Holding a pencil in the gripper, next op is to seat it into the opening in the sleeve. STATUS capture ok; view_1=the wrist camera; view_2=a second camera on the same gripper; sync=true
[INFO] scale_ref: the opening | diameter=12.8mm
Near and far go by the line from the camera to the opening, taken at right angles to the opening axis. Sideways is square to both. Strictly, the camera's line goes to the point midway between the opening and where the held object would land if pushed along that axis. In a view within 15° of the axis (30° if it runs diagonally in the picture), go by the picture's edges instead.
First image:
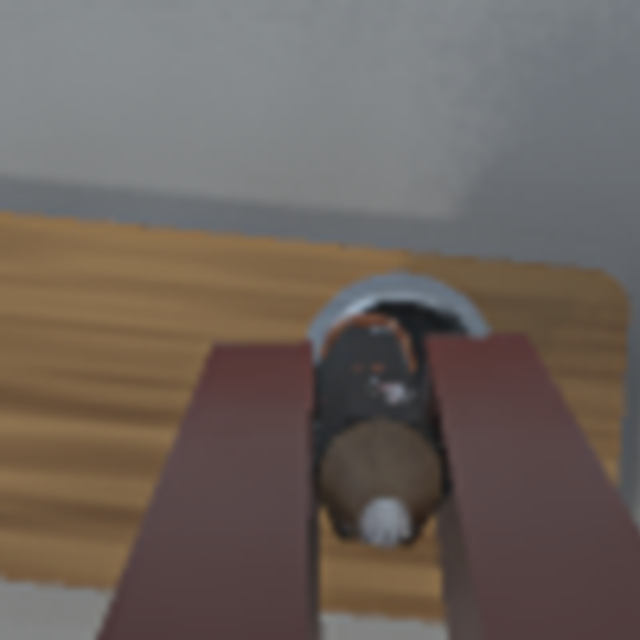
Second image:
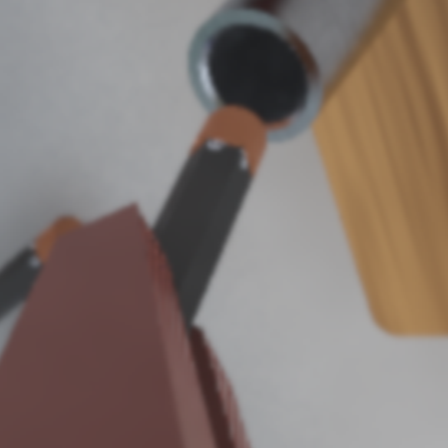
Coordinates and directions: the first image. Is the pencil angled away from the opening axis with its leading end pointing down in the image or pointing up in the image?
Up
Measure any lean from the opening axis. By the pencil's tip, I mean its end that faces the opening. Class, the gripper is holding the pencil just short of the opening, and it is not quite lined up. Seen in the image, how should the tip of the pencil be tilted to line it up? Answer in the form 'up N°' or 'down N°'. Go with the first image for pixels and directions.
down 14.1°
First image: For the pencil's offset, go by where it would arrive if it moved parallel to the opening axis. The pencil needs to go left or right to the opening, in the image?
Right
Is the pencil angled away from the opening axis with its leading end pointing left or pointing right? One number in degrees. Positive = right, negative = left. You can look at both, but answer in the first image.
-0.8
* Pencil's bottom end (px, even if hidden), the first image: (365, 357)
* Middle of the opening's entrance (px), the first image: (399, 370)
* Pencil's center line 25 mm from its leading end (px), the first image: (369, 389)
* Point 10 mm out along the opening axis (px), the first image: (401, 352)
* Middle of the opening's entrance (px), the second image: (253, 78)
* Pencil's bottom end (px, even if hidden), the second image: (235, 134)
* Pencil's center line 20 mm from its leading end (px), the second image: (198, 216)
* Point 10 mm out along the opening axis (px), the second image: (218, 119)
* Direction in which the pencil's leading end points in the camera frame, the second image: [0.24, -0.55, 0.80]
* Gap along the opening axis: 8.2 mm
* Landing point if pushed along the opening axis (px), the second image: (264, 100)
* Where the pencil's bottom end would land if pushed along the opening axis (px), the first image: (365, 372)
